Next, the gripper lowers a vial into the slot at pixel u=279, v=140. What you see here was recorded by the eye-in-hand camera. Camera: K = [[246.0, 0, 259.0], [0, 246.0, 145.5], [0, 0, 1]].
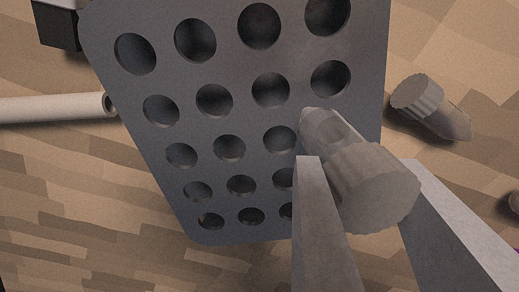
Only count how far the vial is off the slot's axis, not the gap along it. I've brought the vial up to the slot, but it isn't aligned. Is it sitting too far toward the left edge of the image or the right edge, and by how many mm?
The right edge, 13.1 mm
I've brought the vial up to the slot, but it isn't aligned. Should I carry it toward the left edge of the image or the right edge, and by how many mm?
The left edge, 13.1 mm
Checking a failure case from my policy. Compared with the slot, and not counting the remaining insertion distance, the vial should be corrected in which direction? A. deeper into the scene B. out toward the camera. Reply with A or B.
A
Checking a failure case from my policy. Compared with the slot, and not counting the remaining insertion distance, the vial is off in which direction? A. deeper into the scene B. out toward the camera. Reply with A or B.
B
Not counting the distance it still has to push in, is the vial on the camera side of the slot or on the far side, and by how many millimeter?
On the camera side, 18.6 mm.
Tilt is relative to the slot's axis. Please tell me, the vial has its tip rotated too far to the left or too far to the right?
Too far to the left.
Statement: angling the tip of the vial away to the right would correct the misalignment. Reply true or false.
true
